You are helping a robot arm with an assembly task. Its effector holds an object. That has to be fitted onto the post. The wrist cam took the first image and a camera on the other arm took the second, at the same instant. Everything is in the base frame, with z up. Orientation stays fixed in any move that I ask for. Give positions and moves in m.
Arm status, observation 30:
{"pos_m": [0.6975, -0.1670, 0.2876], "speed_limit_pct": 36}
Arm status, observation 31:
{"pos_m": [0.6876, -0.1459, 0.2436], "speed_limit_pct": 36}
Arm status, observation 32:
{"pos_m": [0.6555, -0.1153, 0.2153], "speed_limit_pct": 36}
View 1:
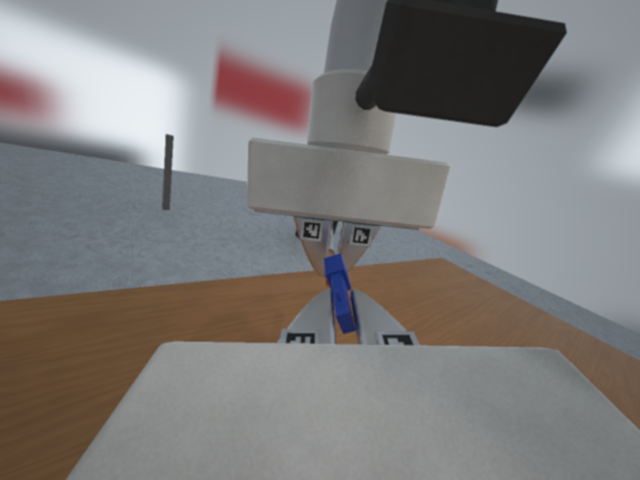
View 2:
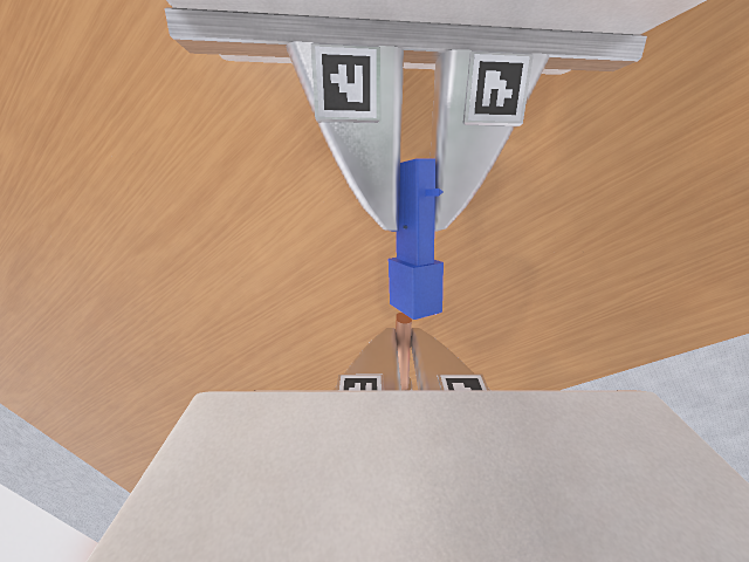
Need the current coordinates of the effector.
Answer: [0.6555, -0.1153, 0.2153]
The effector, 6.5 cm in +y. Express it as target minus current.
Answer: [0.0000, 0.0650, 0.0000]
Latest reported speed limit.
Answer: 36%
